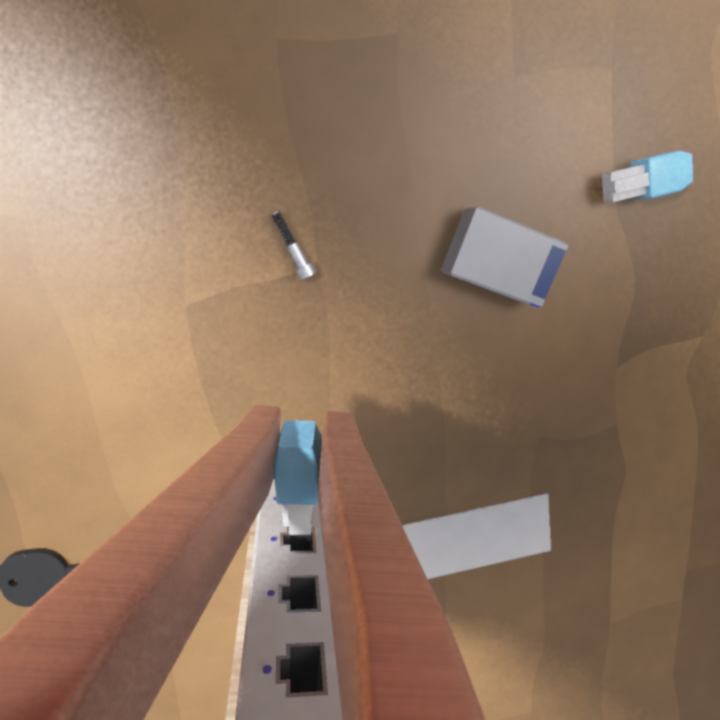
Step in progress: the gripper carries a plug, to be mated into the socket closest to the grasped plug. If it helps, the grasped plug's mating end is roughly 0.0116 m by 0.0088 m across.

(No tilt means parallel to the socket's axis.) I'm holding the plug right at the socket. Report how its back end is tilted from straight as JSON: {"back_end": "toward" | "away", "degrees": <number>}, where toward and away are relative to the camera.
{"back_end": "toward", "degrees": 16}

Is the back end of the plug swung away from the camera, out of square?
No

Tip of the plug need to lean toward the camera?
Yes

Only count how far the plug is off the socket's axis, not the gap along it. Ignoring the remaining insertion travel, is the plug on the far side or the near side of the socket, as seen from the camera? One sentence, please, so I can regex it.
It is on the far side.

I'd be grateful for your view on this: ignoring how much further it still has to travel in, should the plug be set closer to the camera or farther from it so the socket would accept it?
closer

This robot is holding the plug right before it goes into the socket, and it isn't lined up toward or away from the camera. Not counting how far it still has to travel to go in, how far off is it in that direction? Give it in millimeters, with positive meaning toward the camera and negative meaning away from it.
-3.7 mm

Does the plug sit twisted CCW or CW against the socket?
It sits twisted 7° CW.

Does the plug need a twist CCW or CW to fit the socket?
It needs a 7° twist CCW.

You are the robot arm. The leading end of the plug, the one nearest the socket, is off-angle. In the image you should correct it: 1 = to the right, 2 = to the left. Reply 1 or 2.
2

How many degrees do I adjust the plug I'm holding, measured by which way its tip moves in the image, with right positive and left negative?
-5°

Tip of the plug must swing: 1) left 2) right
1
